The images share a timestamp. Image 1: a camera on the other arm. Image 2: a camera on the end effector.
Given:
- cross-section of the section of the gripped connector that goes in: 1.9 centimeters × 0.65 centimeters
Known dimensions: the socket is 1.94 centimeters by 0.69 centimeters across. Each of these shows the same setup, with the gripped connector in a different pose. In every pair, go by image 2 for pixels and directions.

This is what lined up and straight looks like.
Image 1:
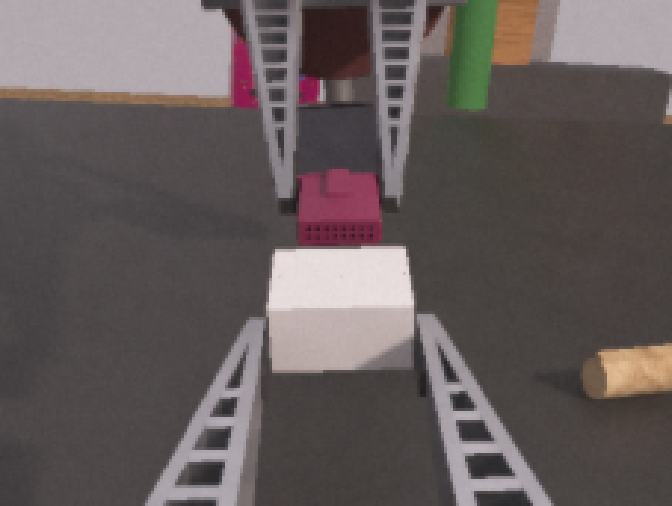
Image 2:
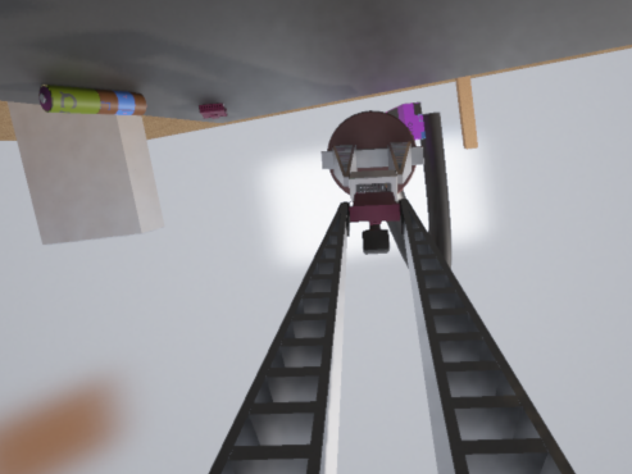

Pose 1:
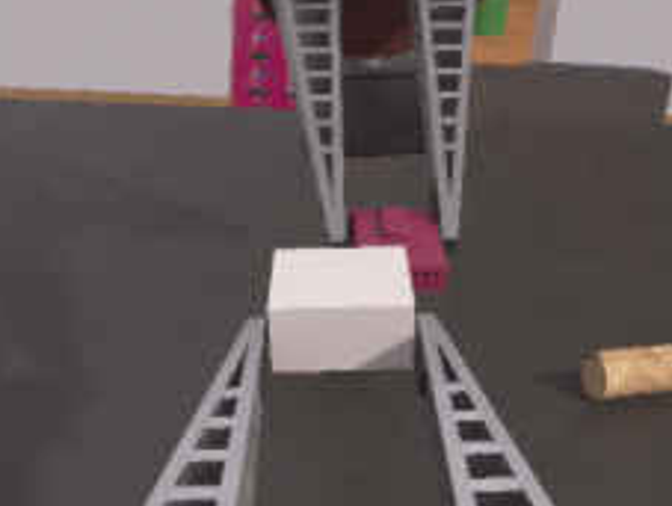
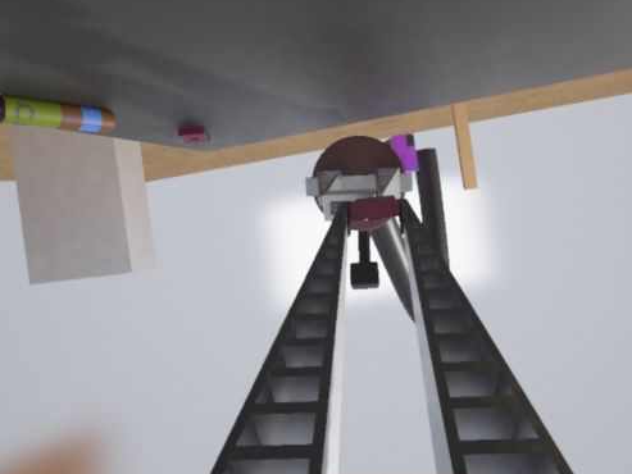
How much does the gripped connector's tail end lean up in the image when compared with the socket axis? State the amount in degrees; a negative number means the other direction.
1

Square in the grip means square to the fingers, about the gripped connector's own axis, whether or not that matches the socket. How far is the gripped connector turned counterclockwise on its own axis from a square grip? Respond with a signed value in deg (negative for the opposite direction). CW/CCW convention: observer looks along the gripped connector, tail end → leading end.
4

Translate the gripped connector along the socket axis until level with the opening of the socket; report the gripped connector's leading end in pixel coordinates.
(375, 203)

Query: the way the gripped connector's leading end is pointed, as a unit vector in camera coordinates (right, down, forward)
[0.04, -0.09, 1.00]

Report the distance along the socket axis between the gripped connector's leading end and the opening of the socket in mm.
1.8 mm

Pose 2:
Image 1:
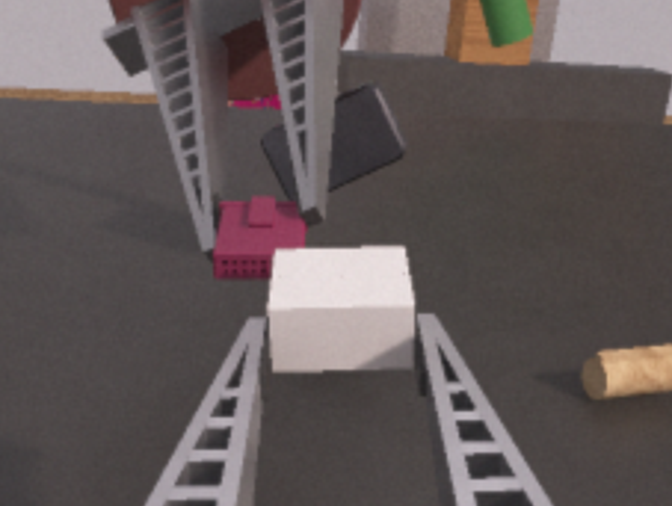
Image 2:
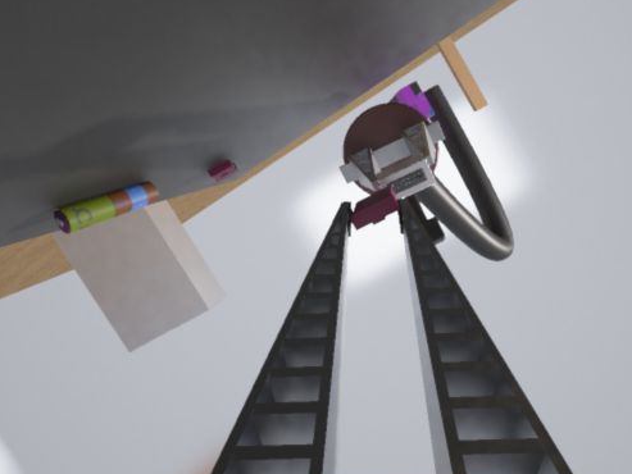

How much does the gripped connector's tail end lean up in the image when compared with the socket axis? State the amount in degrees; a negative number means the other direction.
1

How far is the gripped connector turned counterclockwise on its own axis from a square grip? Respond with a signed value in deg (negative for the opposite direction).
24

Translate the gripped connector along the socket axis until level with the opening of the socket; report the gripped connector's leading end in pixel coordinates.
(375, 197)

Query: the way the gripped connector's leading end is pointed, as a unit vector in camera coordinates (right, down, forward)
[0.06, -0.20, 0.98]

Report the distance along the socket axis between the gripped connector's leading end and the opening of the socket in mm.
4.5 mm

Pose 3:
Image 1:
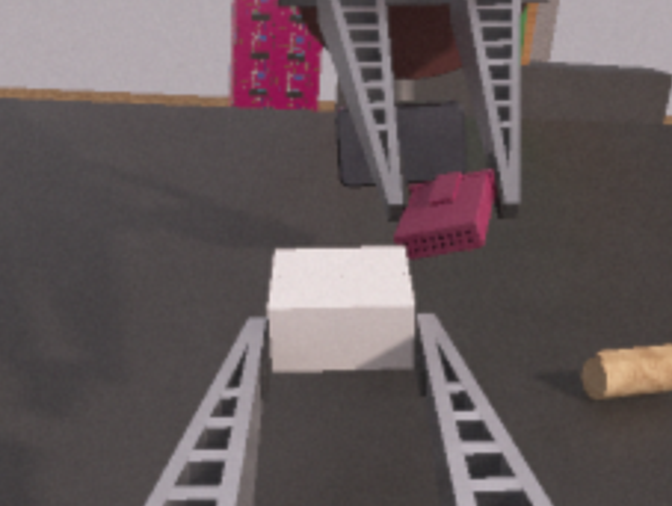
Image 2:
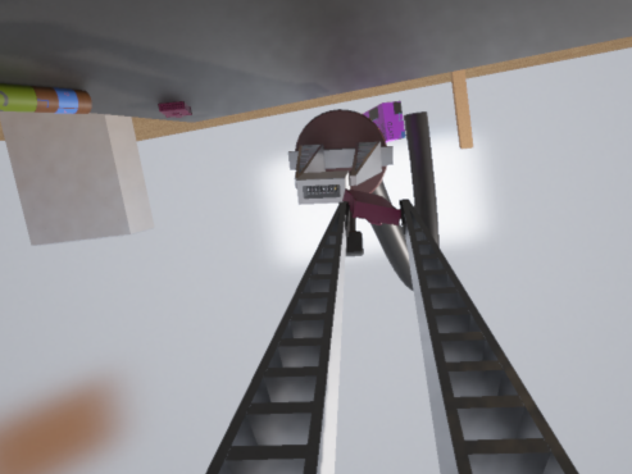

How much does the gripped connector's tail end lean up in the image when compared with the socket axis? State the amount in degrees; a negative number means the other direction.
-1

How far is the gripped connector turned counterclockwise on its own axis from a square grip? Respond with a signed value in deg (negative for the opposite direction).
-17

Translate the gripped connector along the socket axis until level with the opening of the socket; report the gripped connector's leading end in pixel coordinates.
(362, 193)

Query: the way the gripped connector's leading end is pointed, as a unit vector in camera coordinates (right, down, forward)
[-0.23, -0.23, 0.95]

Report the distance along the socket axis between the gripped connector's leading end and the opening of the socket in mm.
11.3 mm
